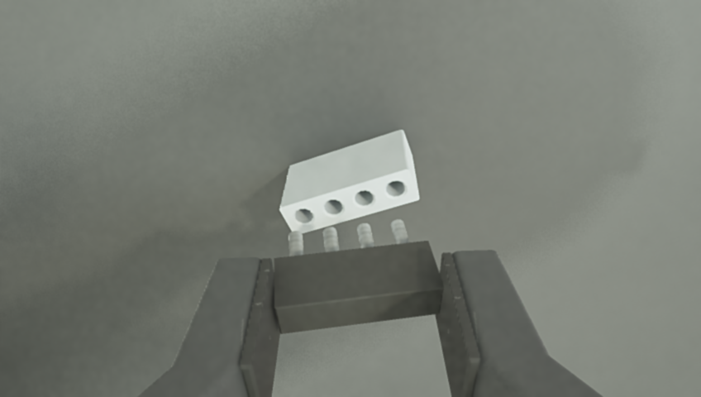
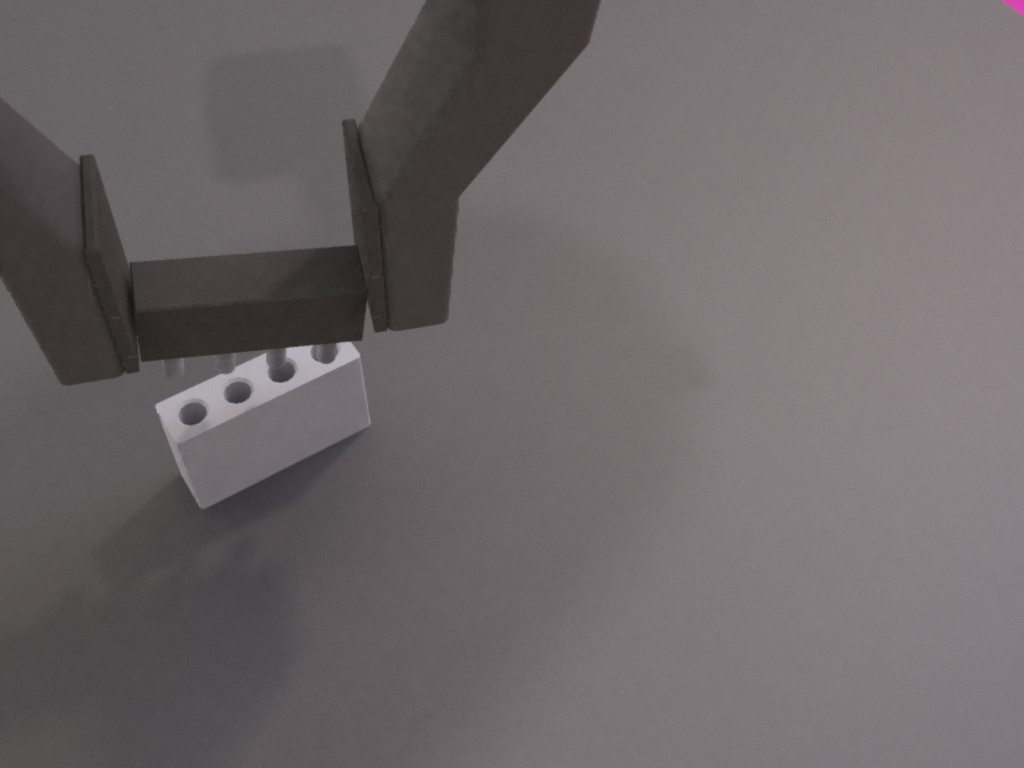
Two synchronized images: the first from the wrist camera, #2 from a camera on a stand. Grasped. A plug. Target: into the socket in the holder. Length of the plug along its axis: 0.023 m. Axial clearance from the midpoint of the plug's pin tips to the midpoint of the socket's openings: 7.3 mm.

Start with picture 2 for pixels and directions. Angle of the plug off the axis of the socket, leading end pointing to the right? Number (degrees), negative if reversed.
-7.7

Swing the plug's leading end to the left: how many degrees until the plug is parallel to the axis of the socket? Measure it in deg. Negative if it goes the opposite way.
-7.7

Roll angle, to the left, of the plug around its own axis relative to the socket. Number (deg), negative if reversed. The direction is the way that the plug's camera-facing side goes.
19.0

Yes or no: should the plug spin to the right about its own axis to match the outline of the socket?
Yes

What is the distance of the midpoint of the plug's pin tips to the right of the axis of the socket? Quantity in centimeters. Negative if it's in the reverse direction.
-0.1

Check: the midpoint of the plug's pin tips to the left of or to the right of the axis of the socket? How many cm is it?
Left, 0.1 cm

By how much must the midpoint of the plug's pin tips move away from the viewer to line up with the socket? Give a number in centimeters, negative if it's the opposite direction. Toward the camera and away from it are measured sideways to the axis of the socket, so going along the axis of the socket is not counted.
0.2

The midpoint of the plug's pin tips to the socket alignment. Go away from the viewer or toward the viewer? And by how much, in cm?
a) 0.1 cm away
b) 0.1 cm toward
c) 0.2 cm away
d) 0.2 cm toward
c

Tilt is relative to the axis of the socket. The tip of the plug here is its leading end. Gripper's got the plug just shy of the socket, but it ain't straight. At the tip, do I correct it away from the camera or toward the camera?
Toward

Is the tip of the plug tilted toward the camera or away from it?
away
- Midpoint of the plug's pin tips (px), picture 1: (346, 229)
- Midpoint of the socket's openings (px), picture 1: (348, 203)
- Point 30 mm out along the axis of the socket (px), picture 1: (345, 295)
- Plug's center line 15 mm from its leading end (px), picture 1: (355, 280)
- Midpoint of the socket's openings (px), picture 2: (259, 380)
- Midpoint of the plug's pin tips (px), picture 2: (251, 363)
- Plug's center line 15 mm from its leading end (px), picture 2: (250, 308)
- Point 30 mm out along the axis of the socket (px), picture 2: (225, 255)
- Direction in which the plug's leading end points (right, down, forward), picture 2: [-0.17, 0.54, 0.83]
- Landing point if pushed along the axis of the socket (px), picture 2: (258, 390)
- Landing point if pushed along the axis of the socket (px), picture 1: (347, 211)

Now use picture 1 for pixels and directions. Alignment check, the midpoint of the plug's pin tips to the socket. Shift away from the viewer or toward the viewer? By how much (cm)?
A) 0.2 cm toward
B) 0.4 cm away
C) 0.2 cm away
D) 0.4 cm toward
A

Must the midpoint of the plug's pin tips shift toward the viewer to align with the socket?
Yes
